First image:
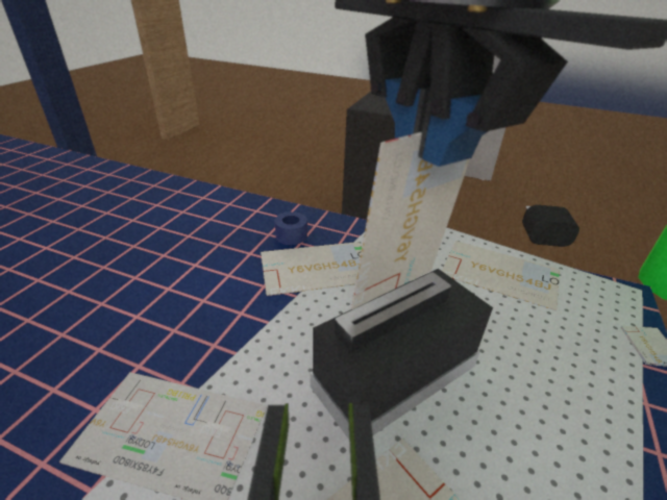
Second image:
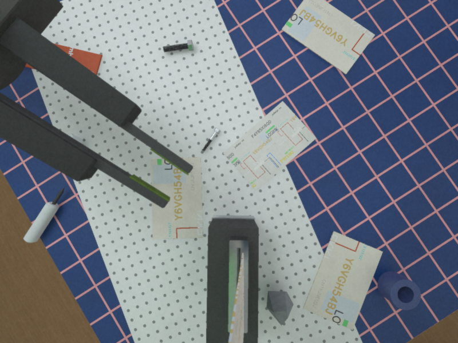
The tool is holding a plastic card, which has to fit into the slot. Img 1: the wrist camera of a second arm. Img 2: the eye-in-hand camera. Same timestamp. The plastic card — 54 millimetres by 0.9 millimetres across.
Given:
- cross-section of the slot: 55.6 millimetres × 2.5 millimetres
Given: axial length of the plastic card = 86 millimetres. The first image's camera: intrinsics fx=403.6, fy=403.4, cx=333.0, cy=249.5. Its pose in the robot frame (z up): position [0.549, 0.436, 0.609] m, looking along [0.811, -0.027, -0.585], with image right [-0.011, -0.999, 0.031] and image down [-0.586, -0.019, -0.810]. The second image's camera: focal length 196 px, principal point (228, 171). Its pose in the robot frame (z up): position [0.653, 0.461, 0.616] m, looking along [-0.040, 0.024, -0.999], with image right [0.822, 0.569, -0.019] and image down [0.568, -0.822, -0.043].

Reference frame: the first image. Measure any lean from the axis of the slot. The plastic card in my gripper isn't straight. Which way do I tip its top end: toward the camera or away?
Away from the camera.

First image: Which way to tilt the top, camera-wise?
Away from the camera.

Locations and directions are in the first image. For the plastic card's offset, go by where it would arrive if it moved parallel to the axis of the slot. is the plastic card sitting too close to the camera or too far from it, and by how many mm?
too far from the camera, 2 mm

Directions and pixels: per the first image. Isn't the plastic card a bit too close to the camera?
No

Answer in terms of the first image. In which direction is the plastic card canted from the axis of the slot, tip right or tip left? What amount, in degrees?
4 degrees left

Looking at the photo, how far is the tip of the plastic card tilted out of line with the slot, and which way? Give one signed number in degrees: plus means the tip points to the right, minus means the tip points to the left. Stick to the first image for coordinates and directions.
-4°

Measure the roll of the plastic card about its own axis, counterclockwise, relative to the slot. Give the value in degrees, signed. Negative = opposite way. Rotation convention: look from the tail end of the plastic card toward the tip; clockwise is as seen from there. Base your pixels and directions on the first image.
1
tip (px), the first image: (393, 288)
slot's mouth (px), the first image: (396, 301)
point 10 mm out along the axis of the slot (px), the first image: (398, 286)
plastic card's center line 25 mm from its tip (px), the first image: (403, 251)
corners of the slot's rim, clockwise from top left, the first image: (351, 321), (432, 281), (436, 283), (354, 324)
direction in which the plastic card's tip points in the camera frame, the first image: [-0.09, 0.75, 0.65]
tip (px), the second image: (243, 291)
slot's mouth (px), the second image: (238, 286)
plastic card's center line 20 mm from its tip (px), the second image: (241, 309)
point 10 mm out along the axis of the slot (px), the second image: (238, 293)
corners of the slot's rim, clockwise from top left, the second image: (237, 248), (240, 248), (239, 324), (236, 324)
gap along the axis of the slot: 6 mm
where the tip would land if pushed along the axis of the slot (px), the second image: (242, 286)
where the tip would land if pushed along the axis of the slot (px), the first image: (392, 297)

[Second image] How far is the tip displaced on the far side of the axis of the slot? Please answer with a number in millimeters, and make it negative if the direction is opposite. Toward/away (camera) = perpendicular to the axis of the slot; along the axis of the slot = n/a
0
